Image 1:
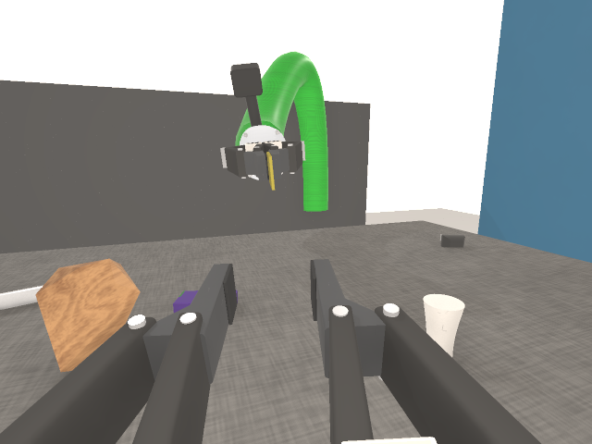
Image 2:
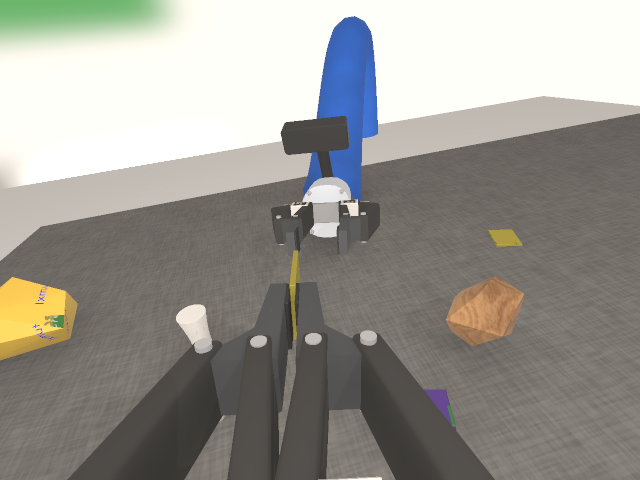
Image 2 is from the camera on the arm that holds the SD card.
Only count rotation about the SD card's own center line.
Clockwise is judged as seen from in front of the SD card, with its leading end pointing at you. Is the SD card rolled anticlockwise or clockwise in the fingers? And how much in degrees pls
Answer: 0°
